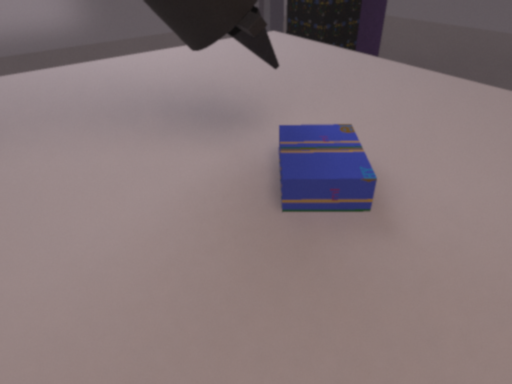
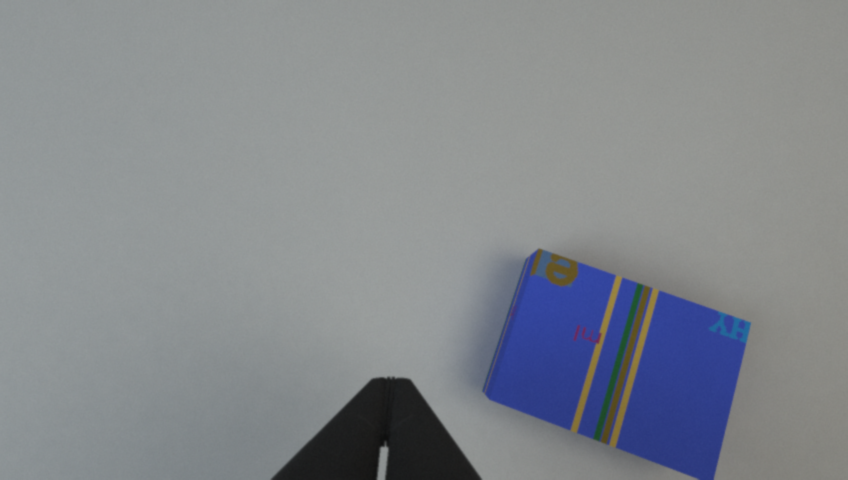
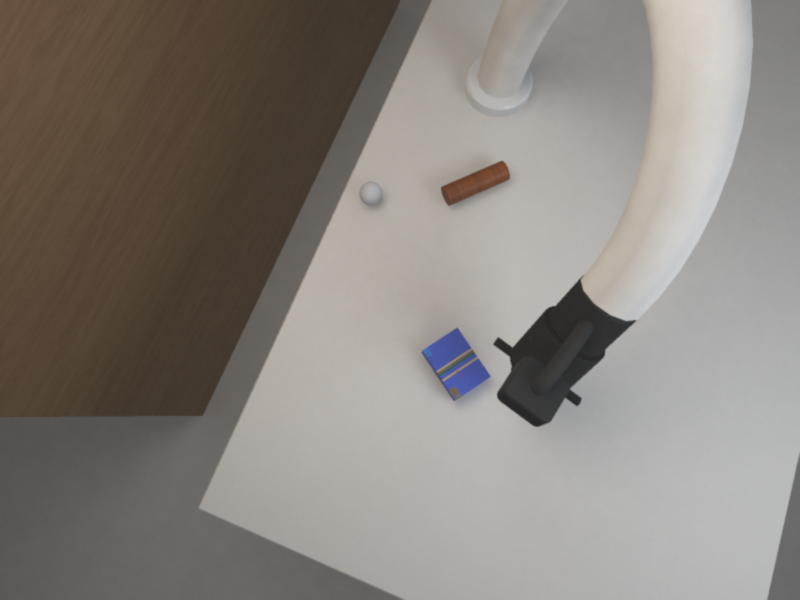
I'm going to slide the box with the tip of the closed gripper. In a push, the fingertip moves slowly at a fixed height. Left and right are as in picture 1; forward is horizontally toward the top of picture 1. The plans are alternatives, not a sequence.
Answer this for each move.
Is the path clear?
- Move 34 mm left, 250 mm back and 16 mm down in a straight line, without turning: Yes.
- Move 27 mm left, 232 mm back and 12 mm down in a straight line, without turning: Yes.
